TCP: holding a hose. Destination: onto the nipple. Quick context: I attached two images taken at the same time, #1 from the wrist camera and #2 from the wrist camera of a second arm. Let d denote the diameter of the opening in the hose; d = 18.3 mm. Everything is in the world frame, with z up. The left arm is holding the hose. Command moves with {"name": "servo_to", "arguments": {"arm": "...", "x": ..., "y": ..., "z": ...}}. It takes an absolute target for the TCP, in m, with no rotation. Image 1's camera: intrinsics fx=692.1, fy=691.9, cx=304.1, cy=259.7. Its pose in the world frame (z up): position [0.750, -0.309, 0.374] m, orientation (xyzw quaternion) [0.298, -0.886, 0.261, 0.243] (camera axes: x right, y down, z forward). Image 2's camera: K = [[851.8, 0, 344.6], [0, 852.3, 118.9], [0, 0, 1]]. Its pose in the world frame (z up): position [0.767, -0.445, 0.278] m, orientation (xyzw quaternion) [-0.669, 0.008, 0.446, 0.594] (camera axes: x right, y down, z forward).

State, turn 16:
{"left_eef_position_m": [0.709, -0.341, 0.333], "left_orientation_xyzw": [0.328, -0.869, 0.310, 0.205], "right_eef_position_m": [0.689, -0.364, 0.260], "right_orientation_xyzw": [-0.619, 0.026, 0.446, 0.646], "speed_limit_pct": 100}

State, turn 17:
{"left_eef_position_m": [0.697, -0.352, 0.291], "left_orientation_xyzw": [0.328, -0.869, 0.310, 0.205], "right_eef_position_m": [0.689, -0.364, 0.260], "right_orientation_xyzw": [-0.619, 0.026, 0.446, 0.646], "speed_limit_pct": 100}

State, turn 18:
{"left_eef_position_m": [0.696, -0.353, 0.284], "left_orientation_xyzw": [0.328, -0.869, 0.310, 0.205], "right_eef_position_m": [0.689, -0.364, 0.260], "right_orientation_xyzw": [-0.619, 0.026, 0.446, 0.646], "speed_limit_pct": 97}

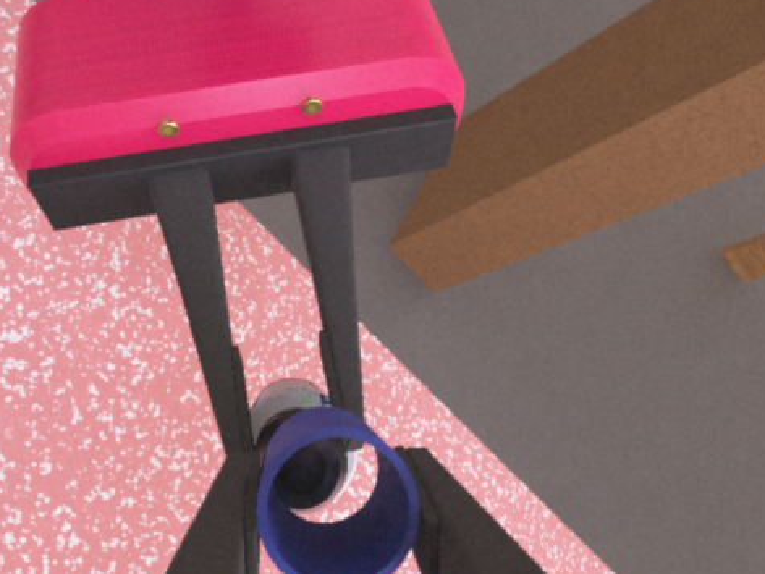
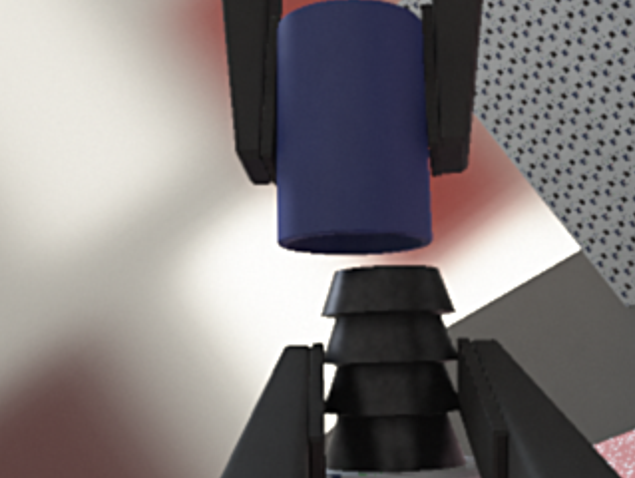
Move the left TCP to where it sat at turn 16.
{"name": "servo_to", "arguments": {"arm": "left", "x": 0.709, "y": -0.341, "z": 0.333}}
